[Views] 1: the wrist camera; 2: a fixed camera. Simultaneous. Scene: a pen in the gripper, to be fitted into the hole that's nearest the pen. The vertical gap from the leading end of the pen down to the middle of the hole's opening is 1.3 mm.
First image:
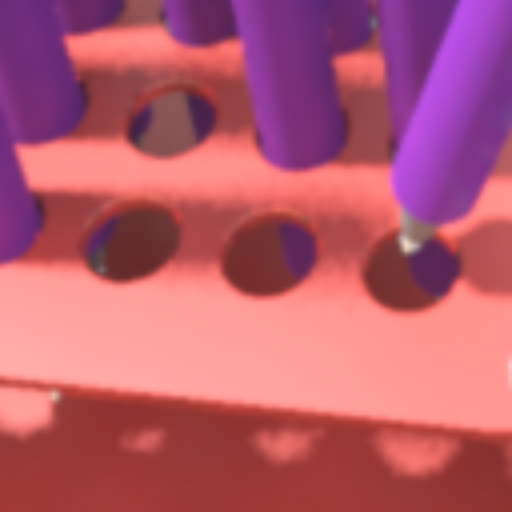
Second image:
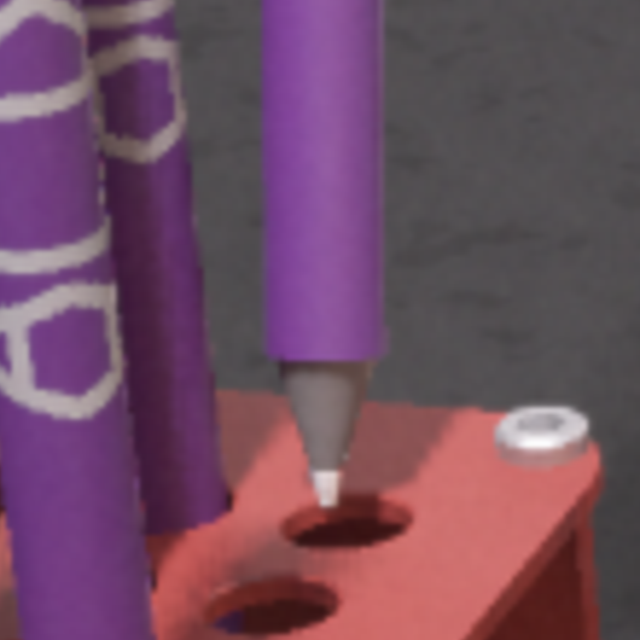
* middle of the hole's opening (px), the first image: (411, 266)
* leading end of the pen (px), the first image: (408, 247)
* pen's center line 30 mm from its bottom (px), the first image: (489, 60)
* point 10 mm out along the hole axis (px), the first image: (403, 206)
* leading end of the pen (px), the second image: (327, 506)
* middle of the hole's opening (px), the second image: (346, 520)
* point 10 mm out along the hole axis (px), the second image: (334, 393)
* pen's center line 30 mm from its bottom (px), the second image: (322, 85)
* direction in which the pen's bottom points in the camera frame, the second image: [0.00, 0.98, 0.18]
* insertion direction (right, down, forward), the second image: [0.05, 0.88, 0.47]
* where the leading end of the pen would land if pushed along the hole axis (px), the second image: (328, 521)
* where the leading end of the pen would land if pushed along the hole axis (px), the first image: (409, 254)
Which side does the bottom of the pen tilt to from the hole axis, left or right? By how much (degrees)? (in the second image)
left, 5°
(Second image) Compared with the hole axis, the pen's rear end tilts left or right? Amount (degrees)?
right, 5°
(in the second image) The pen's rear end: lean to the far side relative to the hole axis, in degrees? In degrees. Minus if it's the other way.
17
